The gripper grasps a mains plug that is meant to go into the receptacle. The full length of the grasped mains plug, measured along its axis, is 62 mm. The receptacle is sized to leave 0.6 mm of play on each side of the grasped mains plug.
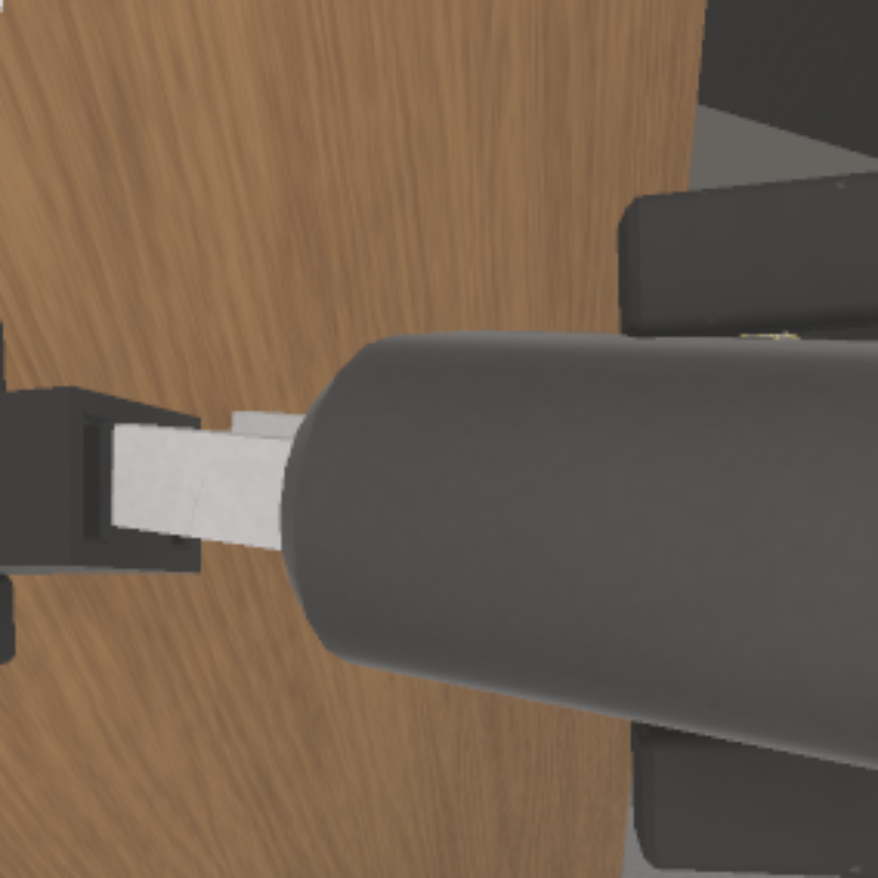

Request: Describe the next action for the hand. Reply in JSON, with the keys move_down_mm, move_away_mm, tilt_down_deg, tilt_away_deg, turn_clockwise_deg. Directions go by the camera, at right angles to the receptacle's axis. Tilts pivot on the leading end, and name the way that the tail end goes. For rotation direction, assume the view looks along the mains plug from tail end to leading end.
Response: {"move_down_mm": 1.3, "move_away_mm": 2.1, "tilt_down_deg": -8, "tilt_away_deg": 11, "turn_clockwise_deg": 10}

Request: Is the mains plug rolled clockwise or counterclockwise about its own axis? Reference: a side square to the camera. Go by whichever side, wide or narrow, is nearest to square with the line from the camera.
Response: counterclockwise

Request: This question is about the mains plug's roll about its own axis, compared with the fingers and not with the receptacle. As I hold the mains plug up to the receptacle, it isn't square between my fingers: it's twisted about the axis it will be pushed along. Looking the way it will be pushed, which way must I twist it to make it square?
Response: Clockwise
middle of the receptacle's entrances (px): (141, 486)
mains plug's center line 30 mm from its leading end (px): (652, 516)
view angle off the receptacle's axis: 63°
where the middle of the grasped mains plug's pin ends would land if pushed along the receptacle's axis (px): (126, 467)
